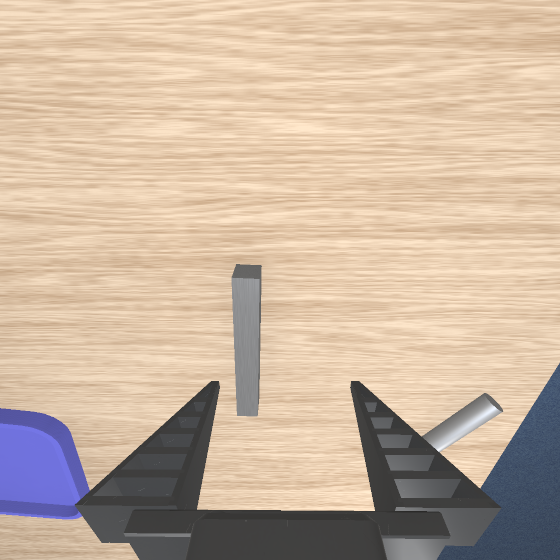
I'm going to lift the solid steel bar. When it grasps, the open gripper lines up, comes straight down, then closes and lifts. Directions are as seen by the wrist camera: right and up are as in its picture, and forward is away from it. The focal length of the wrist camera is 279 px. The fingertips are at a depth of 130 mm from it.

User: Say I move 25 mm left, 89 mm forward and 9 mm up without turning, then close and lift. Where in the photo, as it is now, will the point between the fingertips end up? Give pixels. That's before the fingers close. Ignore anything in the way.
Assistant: (250, 329)

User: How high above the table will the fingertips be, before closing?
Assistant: 8 mm

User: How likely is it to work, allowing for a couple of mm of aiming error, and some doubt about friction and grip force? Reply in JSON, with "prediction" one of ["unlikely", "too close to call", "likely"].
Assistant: {"prediction": "likely"}
